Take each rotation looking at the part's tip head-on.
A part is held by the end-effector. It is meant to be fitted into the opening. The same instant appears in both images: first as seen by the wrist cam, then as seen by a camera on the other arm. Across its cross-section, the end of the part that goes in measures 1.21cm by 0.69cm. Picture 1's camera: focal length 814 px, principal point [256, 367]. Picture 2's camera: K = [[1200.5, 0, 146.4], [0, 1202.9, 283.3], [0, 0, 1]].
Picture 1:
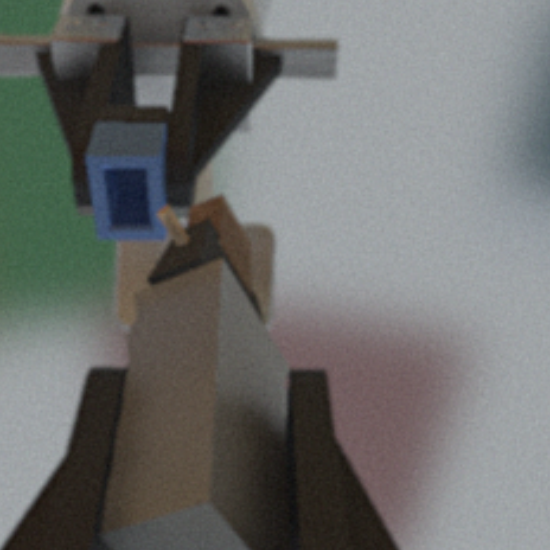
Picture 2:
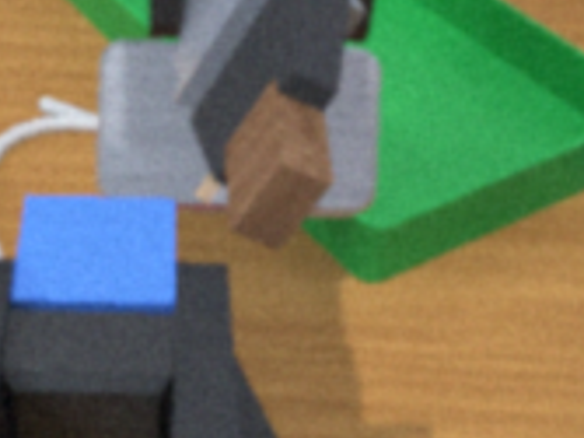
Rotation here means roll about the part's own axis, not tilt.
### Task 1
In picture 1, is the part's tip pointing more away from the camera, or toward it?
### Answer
away
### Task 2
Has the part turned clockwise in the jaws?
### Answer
yes
